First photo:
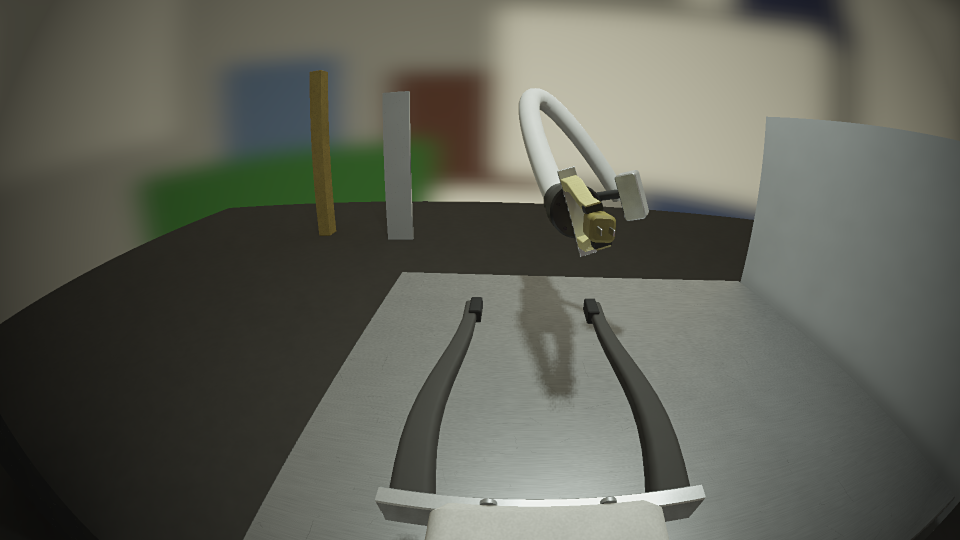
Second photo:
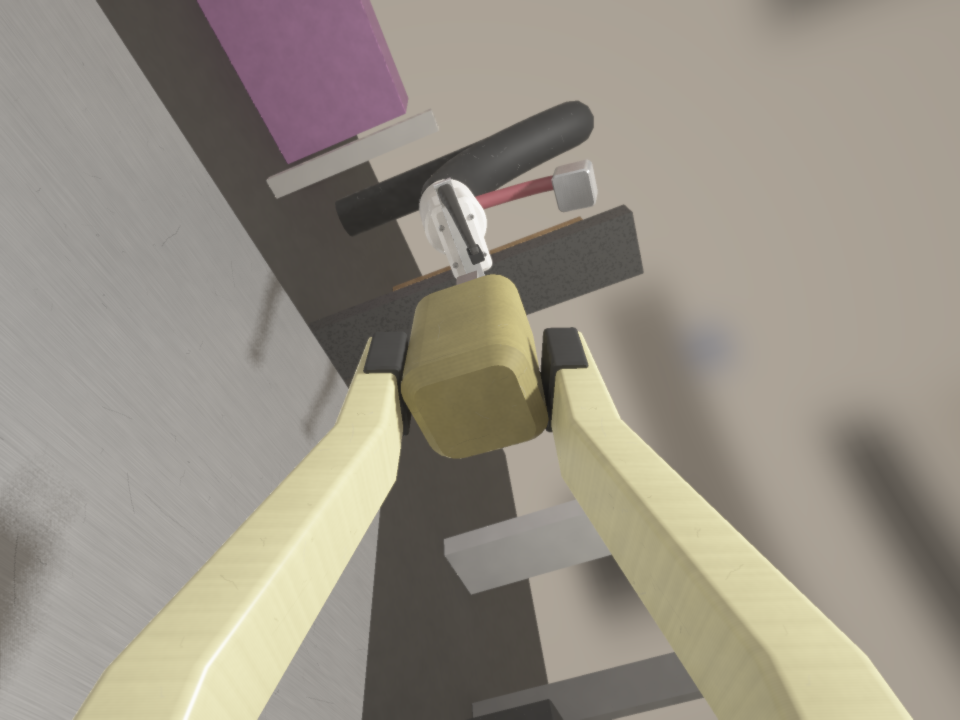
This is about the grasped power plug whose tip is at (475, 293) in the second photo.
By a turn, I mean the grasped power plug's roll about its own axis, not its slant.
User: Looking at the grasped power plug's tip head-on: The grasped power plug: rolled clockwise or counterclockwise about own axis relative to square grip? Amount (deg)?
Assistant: 19 degrees clockwise
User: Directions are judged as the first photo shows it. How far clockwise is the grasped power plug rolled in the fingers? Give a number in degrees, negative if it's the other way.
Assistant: +19
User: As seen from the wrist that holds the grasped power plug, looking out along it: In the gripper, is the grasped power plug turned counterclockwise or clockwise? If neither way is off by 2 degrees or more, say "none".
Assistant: Counterclockwise
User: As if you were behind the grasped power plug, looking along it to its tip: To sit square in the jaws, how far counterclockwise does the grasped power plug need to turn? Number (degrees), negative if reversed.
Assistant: -19
